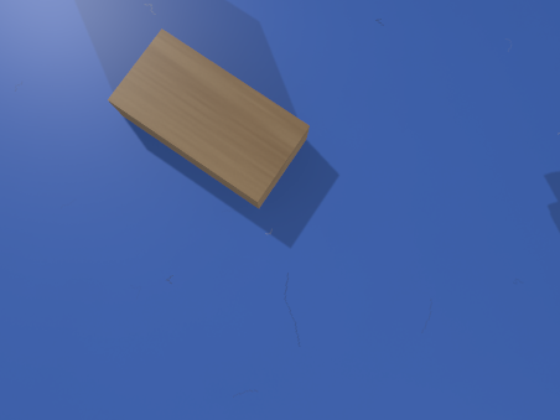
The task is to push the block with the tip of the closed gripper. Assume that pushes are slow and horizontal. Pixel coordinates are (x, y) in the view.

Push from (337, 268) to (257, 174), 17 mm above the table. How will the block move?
It slides along with almost no turn.
